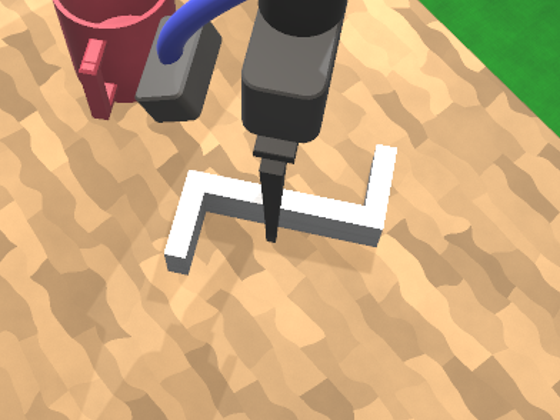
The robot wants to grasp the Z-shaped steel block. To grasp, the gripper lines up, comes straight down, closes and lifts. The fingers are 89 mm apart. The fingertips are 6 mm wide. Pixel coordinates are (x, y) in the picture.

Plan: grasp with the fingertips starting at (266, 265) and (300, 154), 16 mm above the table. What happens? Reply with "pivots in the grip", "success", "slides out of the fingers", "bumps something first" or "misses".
success
